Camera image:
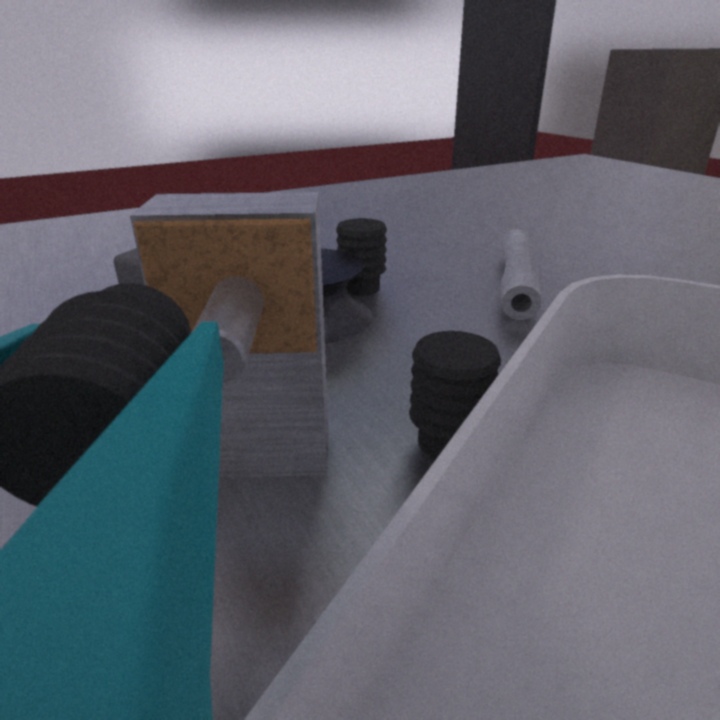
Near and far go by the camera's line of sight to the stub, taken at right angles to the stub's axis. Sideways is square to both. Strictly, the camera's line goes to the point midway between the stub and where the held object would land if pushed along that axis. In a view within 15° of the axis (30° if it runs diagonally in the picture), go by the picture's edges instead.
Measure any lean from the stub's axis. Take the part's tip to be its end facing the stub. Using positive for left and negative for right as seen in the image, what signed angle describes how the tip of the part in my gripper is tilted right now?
3°
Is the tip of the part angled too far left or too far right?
Too far left
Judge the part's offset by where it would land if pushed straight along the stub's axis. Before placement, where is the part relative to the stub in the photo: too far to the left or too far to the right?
It's too far to the left.
